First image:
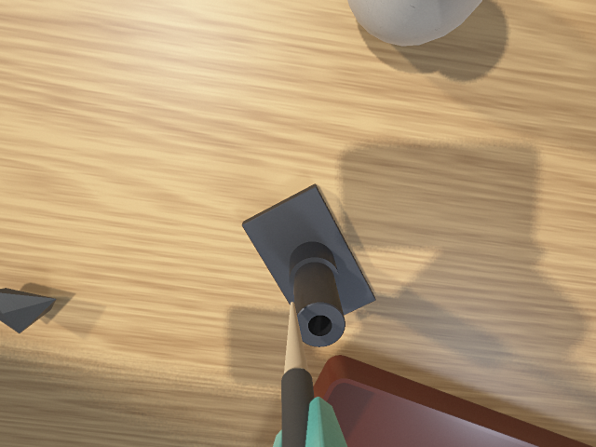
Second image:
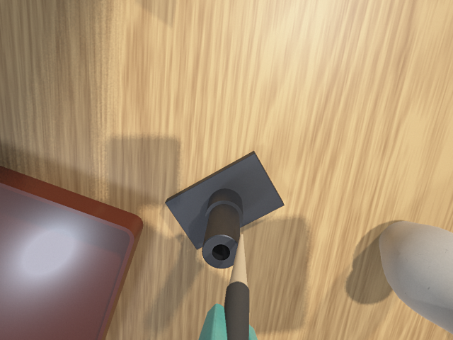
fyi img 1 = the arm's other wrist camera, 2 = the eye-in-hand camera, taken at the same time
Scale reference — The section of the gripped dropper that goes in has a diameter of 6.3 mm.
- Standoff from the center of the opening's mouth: 0.2 cm
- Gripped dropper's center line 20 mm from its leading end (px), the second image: [239, 263]
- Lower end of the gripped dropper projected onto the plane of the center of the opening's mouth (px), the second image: [241, 233]
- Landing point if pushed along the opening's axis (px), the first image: [292, 300]
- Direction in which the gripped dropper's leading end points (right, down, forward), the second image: [0.08, -0.31, 0.95]
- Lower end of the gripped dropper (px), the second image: [241, 235]
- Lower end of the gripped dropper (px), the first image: [292, 303]
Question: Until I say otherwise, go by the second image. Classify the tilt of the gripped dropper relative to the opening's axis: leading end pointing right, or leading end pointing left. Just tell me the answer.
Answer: Right
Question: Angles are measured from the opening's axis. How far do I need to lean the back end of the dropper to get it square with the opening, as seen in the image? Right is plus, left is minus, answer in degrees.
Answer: 3.0°
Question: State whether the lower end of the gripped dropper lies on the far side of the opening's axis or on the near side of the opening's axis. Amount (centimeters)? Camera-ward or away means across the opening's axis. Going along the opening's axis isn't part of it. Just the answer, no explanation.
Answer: 1.0 cm to the near side
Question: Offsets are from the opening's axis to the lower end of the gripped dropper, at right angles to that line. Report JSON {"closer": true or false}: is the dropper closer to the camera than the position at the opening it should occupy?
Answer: {"closer": true}
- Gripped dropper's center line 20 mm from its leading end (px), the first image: [294, 342]
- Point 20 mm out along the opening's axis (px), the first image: [325, 364]
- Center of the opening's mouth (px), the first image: [320, 325]
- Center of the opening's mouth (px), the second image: [221, 252]
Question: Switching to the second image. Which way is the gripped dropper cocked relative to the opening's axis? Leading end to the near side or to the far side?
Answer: Near side
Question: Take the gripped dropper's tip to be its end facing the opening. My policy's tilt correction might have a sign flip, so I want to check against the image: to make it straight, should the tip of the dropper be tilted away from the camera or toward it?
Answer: The tip should be tilted away from the camera.
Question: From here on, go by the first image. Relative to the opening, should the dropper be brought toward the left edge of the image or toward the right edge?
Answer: It should be brought toward the right edge.
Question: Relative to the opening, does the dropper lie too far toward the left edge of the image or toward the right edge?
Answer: It lies too far toward the left edge.
